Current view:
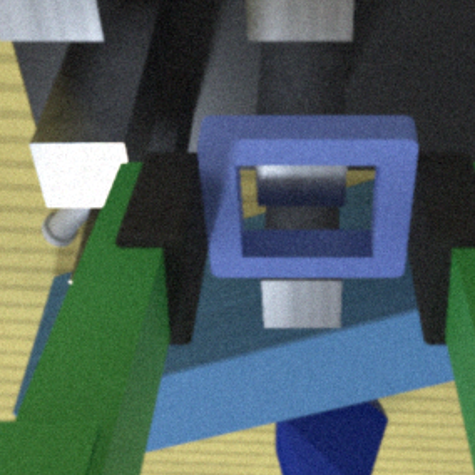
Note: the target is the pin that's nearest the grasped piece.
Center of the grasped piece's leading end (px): [307, 186]
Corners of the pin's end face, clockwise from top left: [253, 144], [347, 144], [345, 206], [257, 206]
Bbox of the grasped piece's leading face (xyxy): [200, 113, 415, 250]
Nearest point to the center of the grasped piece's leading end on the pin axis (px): [300, 189]
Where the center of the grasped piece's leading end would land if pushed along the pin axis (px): [307, 174]
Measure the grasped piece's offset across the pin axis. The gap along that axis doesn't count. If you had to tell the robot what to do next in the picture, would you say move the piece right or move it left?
I'd say move it left.
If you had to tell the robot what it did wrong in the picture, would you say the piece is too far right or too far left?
I'd say it's too far right.
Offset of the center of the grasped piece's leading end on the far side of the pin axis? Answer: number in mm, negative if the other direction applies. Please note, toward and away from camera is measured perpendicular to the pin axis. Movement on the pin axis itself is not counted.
0
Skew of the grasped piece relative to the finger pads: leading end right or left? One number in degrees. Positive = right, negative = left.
0
